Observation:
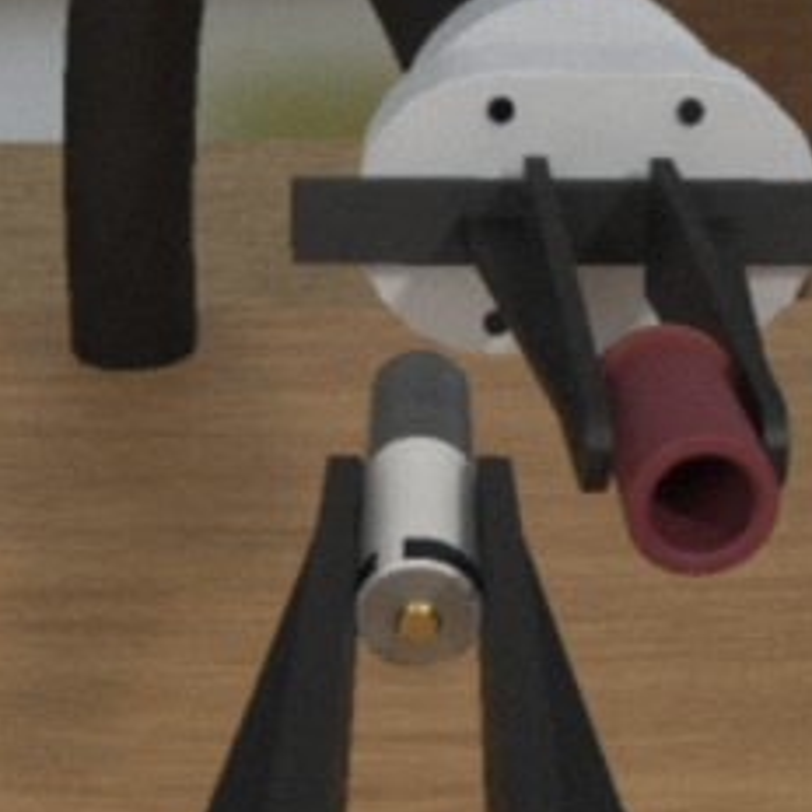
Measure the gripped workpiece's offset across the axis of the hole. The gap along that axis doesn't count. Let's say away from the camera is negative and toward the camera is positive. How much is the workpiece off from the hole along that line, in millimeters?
+21.4 mm

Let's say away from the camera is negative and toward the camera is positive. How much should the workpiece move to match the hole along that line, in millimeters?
-21.4 mm

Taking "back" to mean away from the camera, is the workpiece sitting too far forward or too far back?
too far forward

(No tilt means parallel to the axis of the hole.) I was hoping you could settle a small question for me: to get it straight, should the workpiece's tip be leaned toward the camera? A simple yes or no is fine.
No

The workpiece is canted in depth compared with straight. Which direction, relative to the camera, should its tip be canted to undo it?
Away from the camera

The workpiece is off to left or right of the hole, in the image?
Left
